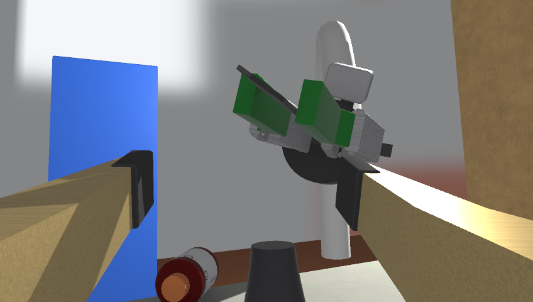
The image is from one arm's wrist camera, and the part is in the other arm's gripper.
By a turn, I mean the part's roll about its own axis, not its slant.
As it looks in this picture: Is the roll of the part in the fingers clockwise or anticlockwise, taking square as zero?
clockwise

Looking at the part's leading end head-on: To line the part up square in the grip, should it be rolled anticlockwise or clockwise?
anticlockwise

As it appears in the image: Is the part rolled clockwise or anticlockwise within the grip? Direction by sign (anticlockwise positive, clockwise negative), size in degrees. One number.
-26

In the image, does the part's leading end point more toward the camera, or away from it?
toward
